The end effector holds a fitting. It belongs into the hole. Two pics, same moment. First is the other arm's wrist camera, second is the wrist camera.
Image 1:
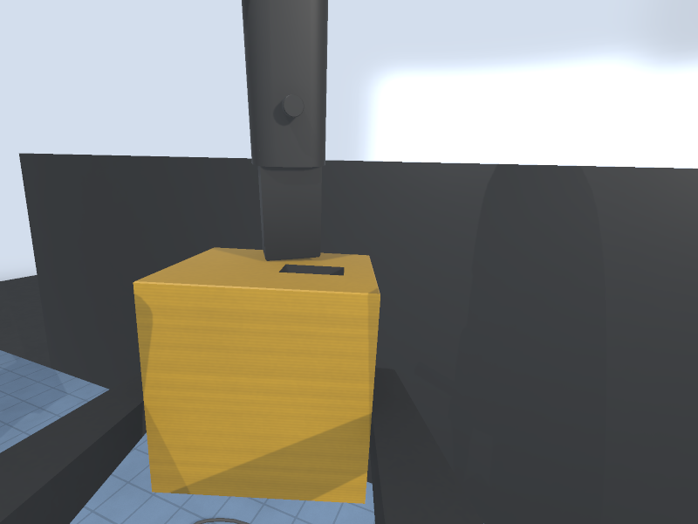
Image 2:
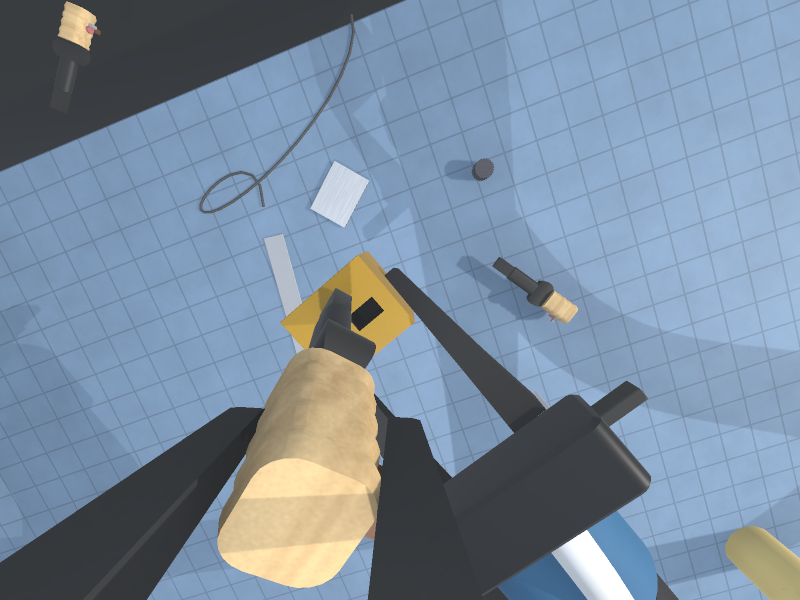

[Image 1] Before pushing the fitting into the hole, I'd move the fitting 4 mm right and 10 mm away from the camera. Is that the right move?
No. That move goes the wrong way. Tilt the fitting's back end 11 degrees away from the camera, pivoting on its tip. Roll it 19 degrees clockwise, as seen from its back end. Shift the fitting 4 mm right and 10 mm towards the camera. Then slide it straight in.

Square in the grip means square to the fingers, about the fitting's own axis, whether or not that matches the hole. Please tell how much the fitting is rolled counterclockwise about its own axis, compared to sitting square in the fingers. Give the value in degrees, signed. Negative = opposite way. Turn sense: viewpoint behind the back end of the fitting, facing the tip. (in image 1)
-28
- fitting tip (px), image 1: [291, 253]
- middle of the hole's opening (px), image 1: [313, 269]
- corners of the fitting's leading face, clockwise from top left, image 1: [264, 250], [312, 247], [319, 257], [266, 261]
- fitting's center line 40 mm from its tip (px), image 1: [286, 27]
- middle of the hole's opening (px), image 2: [365, 314]
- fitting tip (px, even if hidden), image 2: [335, 305]
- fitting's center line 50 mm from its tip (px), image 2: [324, 374]
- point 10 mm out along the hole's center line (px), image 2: [362, 320]
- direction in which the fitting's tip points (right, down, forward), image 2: [-0.09, -0.31, 0.95]
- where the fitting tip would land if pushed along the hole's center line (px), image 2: [336, 304]
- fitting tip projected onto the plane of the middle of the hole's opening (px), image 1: [291, 258]
